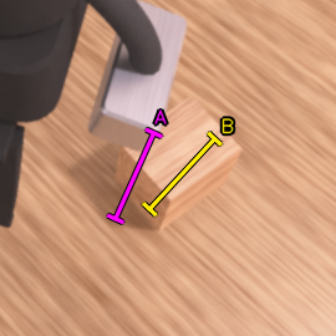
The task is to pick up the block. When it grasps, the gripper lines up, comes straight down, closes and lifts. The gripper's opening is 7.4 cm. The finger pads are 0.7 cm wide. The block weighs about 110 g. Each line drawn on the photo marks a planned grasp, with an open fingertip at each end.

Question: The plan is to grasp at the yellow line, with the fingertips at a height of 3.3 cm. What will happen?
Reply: It's held firmly, and lifts cleanly.
